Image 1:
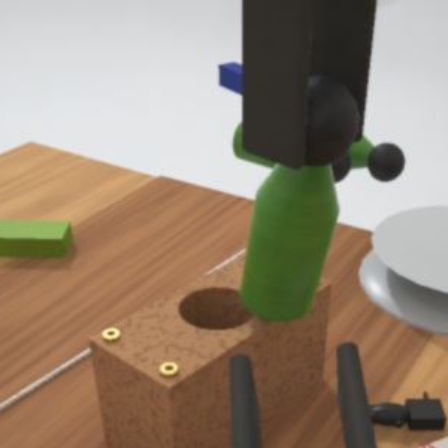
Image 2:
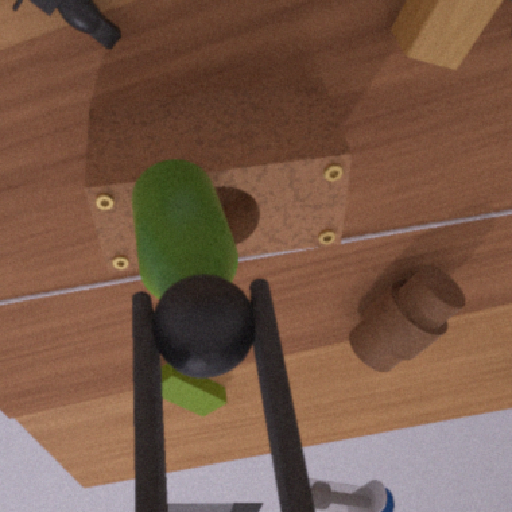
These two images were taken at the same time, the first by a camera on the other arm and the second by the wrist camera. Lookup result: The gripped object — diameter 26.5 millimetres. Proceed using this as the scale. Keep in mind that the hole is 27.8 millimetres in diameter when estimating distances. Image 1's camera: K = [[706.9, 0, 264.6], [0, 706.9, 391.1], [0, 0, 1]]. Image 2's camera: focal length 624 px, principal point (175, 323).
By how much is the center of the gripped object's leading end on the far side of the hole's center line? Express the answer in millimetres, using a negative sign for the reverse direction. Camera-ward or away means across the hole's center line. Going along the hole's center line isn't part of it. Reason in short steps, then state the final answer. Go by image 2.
Image 2: leading end at (173, 198), hole at (219, 219)
Image 1: leading end at (276, 295), hole at (217, 307)
Let g be the gap along the axis, d the offset away from image 2's camera, and s the offset to the right in image 2
s ≈ -14.0 mm
In image 2 it looks -8.6 mm out along the axis: 0.66 g + 0.75 d + 0.04 s = -8.6
In image 1 it looks 21.0 mm across the axis (right is positive): -0.72 d - 0.7 s = 21.0
Solving: g = 5.5 mm, d = -15.6 mm
Answer: -15.6

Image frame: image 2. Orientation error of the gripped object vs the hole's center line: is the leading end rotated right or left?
left

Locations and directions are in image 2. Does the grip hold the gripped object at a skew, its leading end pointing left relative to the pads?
yes

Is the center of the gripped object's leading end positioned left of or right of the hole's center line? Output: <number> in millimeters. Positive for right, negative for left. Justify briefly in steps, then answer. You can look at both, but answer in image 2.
Leading end at (173, 198), hole at (219, 219)
Gap along the axis ≈ 5.4 mm
Pushed straight in, it lands at (172, 188)
Its miss has a component of 42.6 px left
Scale that way ≈ 3.04 px/mm
Offset = 42.6 / 3.04 = 14.0 mm
Answer: -14.0

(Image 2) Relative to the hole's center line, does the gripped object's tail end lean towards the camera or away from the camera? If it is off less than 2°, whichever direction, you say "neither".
towards

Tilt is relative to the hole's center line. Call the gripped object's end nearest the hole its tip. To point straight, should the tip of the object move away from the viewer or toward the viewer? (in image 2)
toward
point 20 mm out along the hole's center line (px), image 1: (216, 257)
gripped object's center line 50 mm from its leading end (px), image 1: (303, 175)
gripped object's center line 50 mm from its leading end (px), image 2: (193, 284)
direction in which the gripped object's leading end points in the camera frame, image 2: [-0.11, -0.59, 0.80]
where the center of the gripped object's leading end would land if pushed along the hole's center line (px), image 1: (276, 308)

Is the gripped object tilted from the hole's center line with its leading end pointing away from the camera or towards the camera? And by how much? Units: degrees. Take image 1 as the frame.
away, 13°

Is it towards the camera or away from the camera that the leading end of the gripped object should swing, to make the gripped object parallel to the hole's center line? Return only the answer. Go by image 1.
towards
